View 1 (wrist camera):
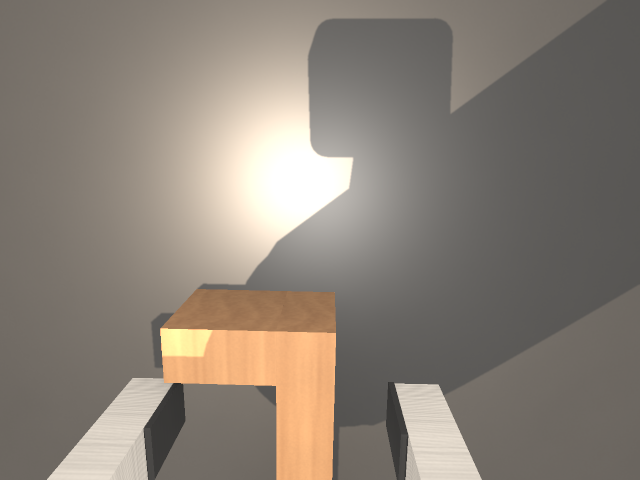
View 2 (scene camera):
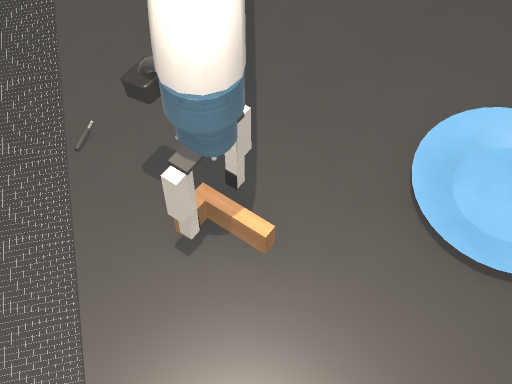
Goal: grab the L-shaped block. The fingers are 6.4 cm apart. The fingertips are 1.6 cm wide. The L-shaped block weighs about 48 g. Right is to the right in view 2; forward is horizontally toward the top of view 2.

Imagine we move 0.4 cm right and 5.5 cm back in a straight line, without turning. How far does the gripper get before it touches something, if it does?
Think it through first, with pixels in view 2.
Path of the gripper's tip: [213, 206] to [214, 250]
Height above the table: 2.9 cm to 2.9 cm
After 2.2 cm, a finger hits the L-shaped block at [226, 196].
Answer: About 2.2 cm
